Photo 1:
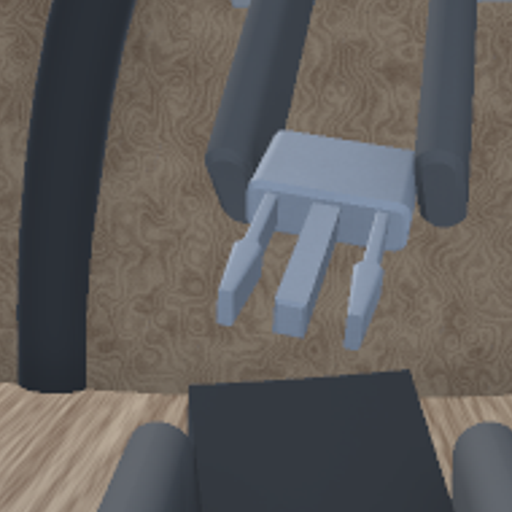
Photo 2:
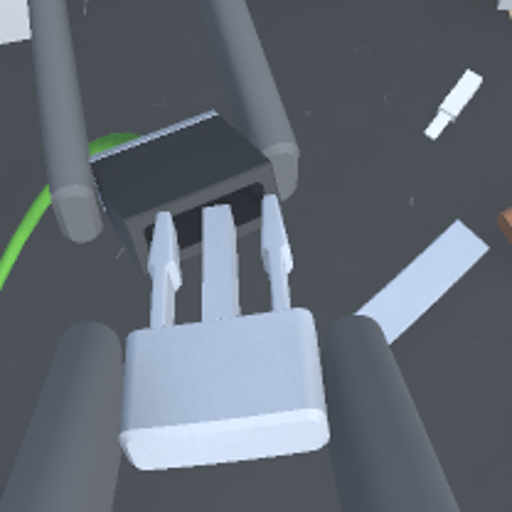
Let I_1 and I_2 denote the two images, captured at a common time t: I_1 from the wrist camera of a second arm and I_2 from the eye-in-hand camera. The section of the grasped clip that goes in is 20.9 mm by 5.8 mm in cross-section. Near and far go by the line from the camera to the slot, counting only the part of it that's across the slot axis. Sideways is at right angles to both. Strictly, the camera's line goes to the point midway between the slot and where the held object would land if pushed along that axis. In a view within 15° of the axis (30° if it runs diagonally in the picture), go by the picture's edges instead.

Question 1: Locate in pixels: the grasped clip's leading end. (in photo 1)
[288, 320]
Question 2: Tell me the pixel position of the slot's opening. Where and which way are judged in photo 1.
[296, 405]
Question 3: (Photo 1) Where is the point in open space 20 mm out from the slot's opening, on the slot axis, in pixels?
[273, 291]
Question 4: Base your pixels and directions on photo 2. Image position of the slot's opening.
[207, 220]
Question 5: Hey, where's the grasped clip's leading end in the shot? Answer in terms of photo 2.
[219, 217]
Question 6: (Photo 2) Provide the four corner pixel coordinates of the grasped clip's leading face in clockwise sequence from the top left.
[156, 212], [275, 194], [281, 221], [164, 239]
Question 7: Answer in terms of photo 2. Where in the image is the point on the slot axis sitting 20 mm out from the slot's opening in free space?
[252, 275]
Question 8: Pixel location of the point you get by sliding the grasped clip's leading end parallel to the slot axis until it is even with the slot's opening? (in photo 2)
[199, 194]
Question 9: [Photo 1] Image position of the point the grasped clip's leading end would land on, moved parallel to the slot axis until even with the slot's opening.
[300, 378]
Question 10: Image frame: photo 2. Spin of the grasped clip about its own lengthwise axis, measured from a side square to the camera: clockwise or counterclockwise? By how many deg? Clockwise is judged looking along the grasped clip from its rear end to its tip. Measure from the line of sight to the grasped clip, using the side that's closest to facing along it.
10° counterclockwise
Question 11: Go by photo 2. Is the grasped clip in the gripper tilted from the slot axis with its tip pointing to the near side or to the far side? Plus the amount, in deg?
1° to the near side
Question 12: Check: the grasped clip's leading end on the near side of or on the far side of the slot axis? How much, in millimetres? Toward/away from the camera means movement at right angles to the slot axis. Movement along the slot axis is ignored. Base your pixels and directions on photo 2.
5.2 mm to the near side
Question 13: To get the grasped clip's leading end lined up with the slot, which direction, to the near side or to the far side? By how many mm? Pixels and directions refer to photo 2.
5.2 mm to the far side
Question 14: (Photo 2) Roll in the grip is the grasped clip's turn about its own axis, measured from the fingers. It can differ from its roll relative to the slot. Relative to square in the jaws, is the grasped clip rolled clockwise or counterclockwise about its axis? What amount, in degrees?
10° counterclockwise
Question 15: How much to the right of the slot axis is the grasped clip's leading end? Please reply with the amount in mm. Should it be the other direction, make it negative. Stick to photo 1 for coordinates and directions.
+1.1
